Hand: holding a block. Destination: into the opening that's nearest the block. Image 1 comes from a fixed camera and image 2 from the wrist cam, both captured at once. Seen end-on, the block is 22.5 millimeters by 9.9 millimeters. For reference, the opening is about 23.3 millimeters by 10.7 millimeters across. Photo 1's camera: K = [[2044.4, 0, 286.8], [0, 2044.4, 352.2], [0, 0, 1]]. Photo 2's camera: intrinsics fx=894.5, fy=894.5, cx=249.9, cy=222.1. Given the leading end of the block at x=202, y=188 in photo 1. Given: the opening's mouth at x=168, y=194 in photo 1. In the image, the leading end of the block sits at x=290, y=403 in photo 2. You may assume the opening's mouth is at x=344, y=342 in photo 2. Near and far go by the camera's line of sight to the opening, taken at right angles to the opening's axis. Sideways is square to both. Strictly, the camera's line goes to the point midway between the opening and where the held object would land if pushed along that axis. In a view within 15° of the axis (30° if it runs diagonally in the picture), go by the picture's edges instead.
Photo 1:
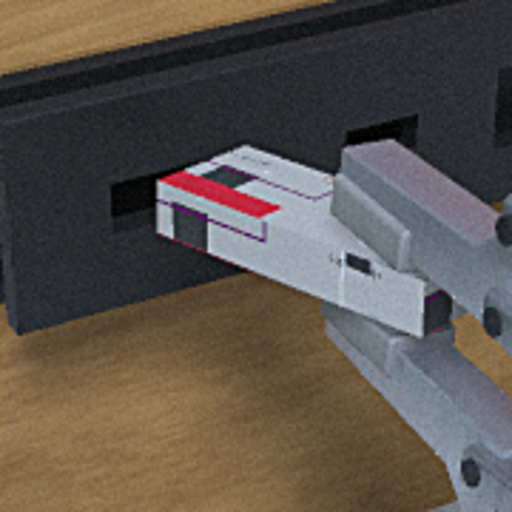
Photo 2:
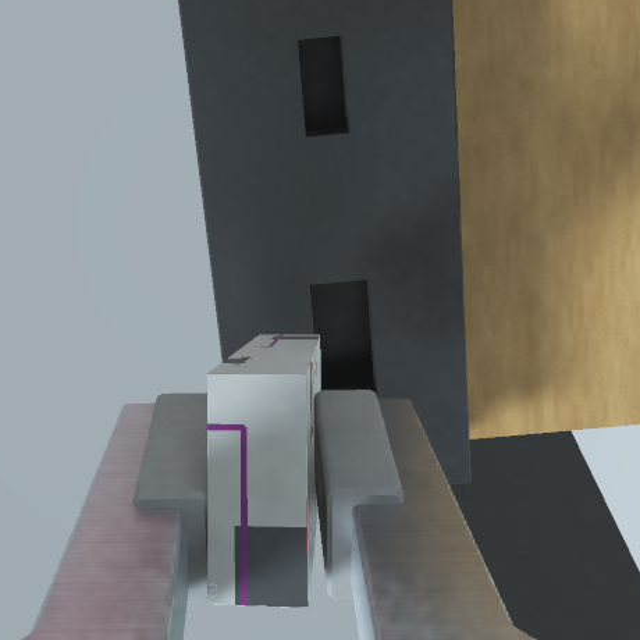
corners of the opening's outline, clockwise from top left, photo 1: x=110, y=183, x=223, y=155, x=224, y=205, x=112, y=234
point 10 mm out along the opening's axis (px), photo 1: x=191, y=218
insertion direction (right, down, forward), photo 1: [-0.48, -0.49, 0.73]
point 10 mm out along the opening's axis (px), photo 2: x=349, y=366
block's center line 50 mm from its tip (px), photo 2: x=264, y=470
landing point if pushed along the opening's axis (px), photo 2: x=286, y=356
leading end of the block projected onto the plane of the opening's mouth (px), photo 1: x=158, y=146
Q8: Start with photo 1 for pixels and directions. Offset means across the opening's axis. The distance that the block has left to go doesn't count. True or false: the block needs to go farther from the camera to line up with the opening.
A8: True
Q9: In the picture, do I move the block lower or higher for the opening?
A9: Move it lower in the picture.
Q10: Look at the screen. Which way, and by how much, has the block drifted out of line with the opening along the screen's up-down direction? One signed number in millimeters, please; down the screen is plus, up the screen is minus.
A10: -5.1 mm
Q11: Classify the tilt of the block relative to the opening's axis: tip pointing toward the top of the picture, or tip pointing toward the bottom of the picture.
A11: down
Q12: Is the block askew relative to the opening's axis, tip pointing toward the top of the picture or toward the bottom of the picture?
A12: down
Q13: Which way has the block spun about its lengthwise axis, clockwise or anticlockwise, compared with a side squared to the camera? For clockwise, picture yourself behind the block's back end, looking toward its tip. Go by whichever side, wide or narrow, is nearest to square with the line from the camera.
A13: anticlockwise
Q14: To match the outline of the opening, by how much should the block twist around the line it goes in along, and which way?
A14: Anticlockwise, 4°.
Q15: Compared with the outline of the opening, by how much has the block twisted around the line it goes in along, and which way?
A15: Clockwise, 4°.
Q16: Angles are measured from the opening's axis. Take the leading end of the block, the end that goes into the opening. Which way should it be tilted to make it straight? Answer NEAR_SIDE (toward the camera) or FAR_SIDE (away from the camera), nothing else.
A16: FAR_SIDE
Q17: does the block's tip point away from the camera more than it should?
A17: no
